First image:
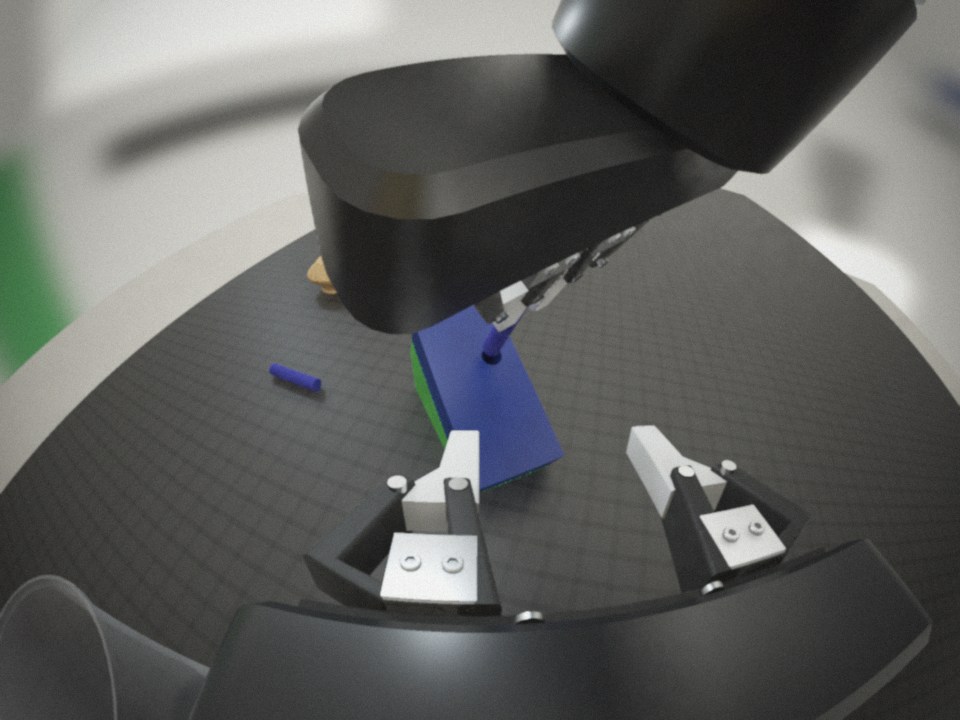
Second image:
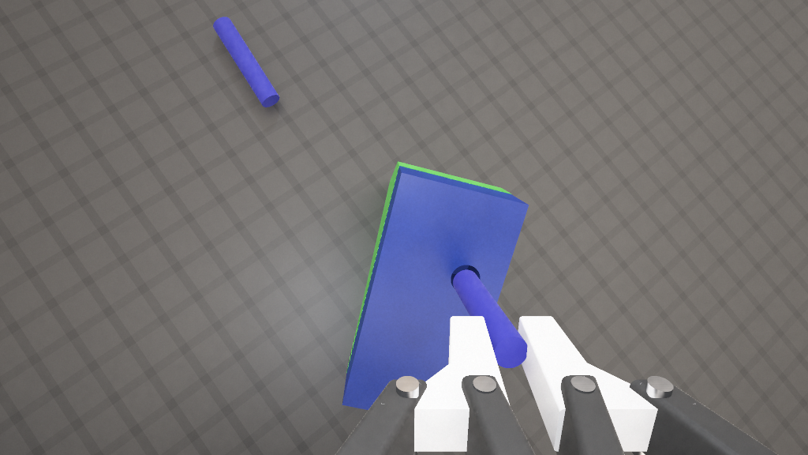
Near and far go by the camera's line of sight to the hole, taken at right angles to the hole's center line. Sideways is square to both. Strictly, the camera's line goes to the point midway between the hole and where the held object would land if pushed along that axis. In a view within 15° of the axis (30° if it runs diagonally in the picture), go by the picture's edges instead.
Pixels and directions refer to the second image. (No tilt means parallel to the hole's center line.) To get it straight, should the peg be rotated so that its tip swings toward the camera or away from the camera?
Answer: Away from the camera
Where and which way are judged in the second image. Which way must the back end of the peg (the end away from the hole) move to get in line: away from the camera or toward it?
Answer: Toward it
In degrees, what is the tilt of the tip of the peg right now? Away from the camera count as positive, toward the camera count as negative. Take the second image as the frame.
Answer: -4°
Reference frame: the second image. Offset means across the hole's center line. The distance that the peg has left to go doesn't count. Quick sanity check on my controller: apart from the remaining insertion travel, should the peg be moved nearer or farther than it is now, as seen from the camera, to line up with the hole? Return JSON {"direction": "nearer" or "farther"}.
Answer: {"direction": "farther"}
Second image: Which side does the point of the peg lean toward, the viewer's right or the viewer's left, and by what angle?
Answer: The viewer's left, 3°
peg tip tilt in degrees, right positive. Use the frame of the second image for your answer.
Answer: -3
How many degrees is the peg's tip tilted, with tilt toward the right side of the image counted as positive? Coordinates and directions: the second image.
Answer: -3°
